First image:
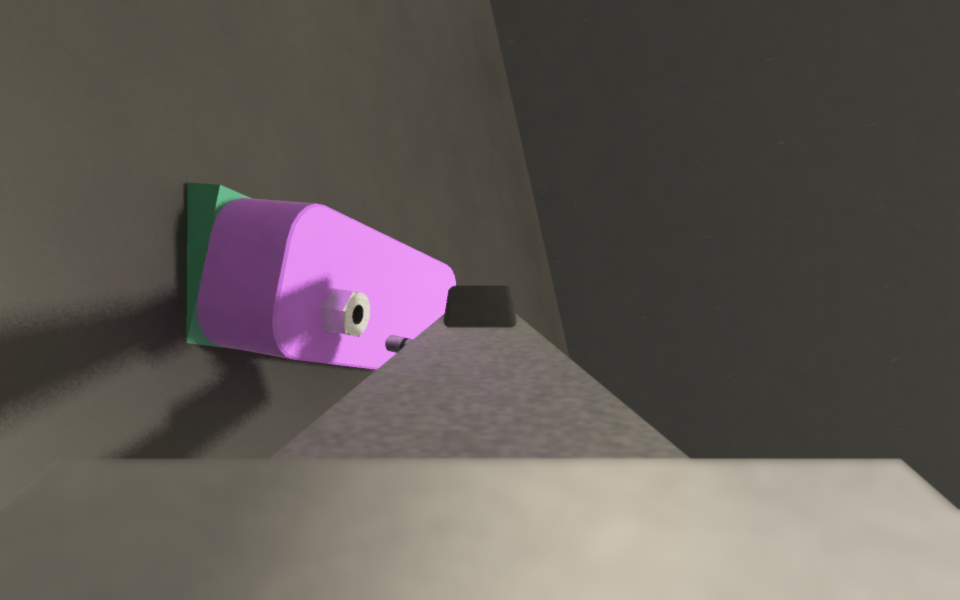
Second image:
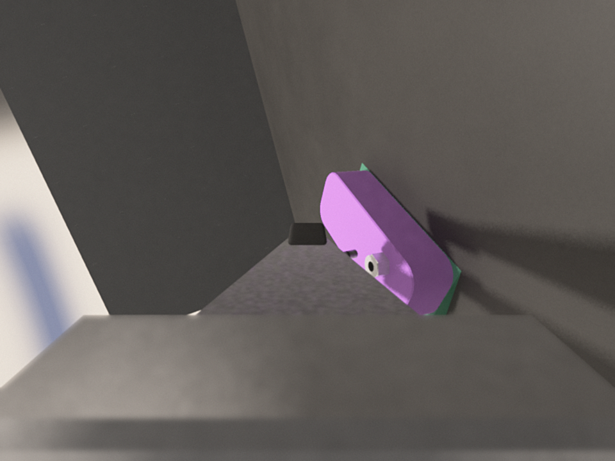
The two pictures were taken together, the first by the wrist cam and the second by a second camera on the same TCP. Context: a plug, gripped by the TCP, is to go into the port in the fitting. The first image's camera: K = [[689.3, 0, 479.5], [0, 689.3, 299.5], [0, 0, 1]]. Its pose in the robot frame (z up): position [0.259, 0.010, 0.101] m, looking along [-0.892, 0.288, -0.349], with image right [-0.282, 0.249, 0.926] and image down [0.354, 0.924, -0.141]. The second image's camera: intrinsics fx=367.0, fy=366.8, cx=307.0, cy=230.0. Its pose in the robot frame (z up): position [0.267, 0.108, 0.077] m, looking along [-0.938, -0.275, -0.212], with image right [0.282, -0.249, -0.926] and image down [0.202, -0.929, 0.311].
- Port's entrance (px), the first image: (357, 314)
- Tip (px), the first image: (388, 342)
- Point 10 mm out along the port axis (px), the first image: (399, 320)
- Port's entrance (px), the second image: (371, 266)
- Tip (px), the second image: (356, 253)
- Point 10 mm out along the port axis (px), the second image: (349, 270)
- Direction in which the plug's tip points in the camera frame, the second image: [0.86, -0.15, 0.49]
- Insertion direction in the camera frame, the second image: [0.91, -0.12, 0.39]
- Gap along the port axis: 0.61 cm
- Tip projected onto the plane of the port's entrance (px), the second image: (369, 251)
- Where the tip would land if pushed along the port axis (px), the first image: (364, 338)

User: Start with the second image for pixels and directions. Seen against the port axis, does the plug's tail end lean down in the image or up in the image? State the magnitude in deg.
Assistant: 3° down

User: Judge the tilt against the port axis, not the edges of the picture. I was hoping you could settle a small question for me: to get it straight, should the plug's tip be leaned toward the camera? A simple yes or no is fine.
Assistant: Yes

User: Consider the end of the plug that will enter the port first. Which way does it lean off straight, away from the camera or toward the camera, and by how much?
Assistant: Away from the camera, 6°

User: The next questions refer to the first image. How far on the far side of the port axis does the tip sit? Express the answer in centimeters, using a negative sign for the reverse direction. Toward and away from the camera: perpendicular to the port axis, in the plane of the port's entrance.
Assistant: +0.39

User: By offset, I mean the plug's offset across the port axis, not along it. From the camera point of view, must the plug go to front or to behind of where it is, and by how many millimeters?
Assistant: To front, 3.9 mm
